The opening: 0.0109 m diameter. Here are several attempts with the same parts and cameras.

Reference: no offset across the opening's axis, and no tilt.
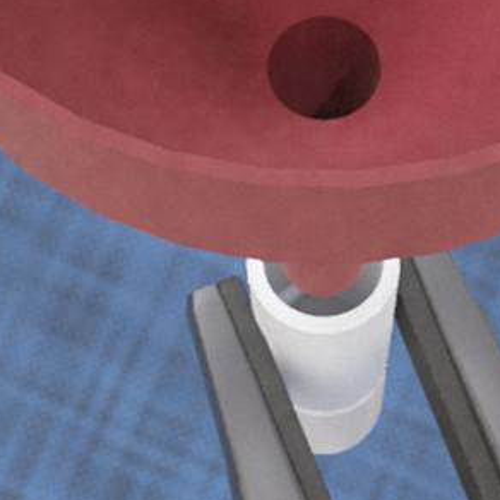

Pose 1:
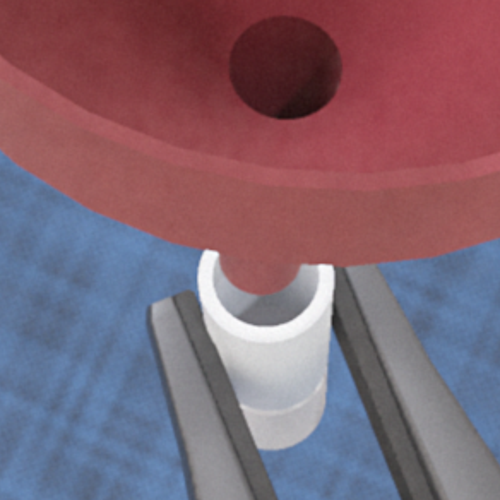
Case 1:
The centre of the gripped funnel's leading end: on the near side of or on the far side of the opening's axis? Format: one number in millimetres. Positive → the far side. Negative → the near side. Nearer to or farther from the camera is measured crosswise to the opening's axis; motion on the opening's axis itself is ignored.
-5.1
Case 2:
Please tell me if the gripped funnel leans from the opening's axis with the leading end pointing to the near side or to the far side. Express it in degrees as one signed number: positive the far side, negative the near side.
0
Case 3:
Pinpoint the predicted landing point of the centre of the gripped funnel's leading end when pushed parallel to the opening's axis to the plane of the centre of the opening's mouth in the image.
[264, 324]

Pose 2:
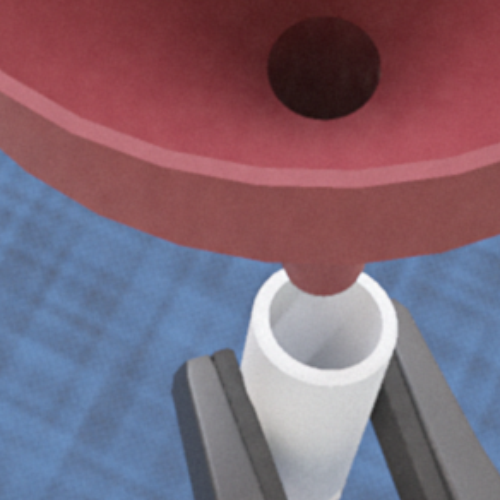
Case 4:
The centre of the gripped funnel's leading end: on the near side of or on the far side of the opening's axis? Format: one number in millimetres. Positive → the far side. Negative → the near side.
0.3
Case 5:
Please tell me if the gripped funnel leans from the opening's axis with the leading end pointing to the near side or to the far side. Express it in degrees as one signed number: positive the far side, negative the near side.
15
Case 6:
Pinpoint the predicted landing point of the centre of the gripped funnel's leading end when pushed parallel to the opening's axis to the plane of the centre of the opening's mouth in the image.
[308, 312]

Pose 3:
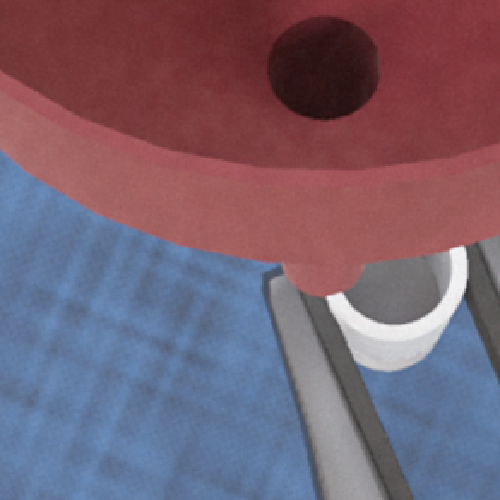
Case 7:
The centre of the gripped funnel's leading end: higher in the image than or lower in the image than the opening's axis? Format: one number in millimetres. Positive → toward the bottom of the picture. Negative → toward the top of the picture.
0.0
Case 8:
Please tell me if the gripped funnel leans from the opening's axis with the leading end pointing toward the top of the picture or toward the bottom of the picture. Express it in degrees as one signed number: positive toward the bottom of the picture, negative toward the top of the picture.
12
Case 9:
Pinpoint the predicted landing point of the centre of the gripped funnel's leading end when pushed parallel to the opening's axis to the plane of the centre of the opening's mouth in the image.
[325, 268]

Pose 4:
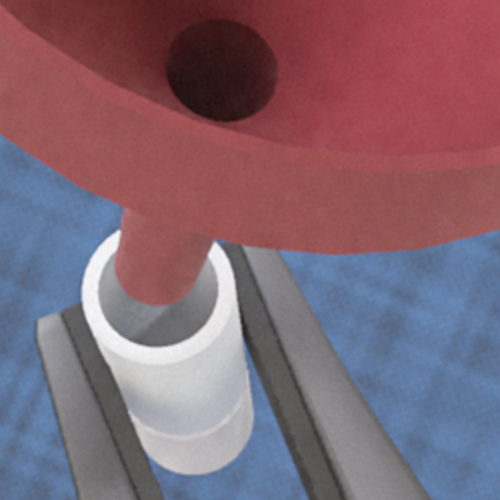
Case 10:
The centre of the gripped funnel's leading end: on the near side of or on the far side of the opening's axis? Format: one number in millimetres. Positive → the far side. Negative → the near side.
1.4
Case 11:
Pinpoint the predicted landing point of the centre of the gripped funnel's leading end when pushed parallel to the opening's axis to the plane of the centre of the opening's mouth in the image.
[158, 274]

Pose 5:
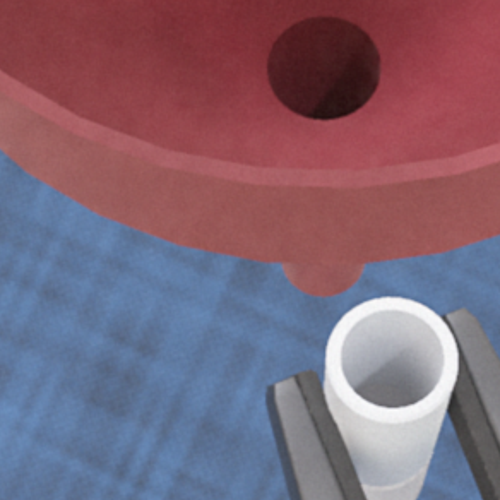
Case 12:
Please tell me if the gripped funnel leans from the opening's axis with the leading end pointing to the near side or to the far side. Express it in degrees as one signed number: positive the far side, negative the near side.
2
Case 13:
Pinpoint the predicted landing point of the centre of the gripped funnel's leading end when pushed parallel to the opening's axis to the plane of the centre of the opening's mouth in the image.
[317, 354]

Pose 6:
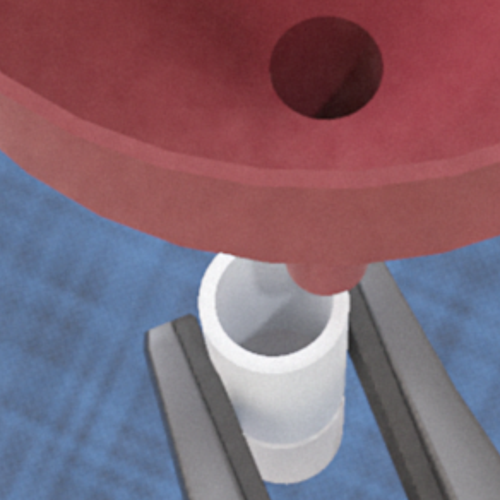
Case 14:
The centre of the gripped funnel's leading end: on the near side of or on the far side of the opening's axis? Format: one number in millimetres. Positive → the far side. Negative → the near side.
2.4
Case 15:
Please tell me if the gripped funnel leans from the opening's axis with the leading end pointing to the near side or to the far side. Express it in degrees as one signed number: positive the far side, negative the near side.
0
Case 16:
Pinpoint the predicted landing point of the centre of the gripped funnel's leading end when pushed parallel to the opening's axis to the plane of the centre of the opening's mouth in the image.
[326, 273]

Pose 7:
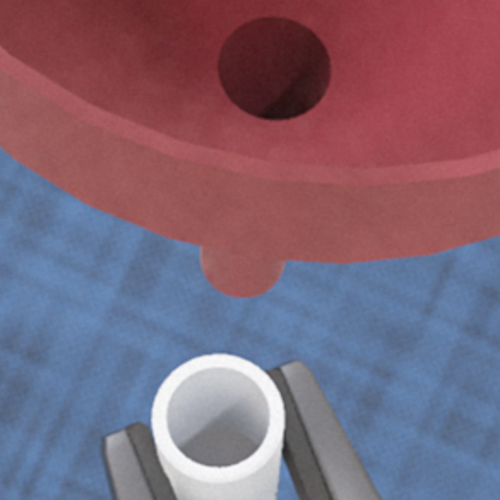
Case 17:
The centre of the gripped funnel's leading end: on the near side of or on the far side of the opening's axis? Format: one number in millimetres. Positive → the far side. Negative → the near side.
6.8
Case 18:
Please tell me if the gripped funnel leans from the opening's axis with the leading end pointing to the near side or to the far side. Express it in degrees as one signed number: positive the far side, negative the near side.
0
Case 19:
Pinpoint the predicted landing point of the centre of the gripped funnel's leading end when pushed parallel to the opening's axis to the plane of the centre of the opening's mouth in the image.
[242, 353]
